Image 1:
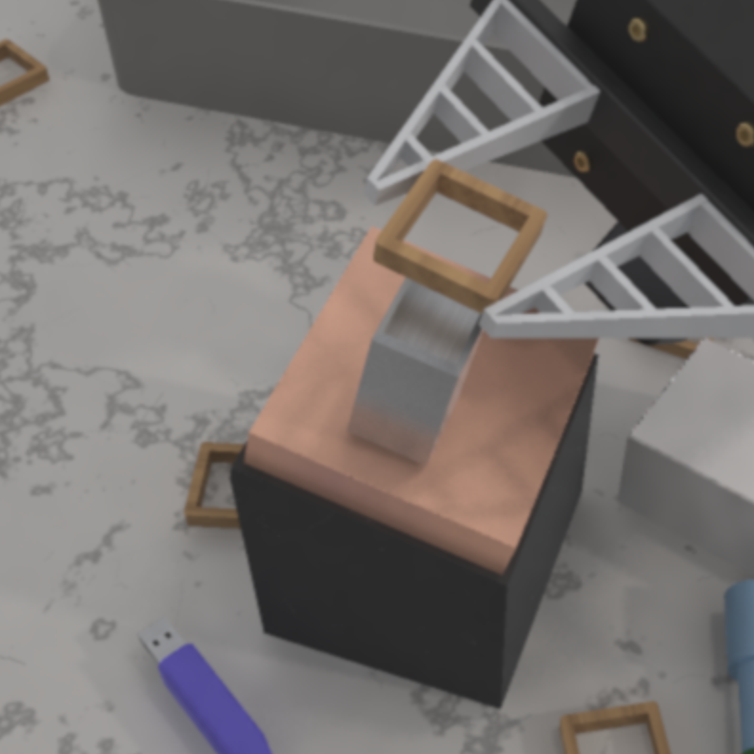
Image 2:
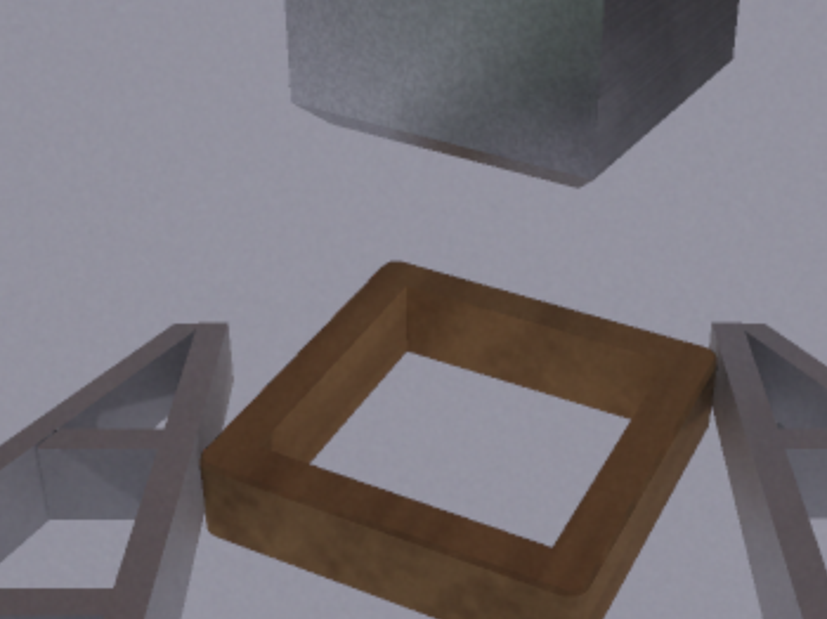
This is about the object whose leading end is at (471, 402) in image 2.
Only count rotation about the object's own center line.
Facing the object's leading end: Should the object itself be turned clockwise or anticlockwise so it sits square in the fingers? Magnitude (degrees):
26 degrees anticlockwise
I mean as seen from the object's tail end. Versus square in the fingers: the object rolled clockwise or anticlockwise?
anticlockwise
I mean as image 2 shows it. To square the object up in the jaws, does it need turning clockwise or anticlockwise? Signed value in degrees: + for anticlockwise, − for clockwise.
26
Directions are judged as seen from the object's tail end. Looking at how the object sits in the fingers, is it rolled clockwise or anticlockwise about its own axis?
anticlockwise
